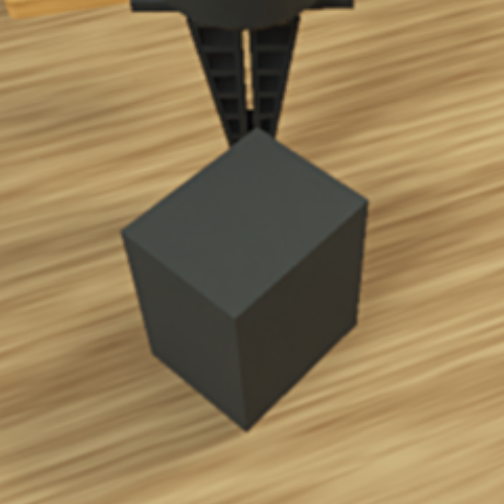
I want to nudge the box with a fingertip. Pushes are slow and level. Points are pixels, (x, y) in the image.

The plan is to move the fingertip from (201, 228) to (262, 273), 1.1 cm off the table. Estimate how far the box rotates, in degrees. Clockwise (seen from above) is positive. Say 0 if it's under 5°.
31
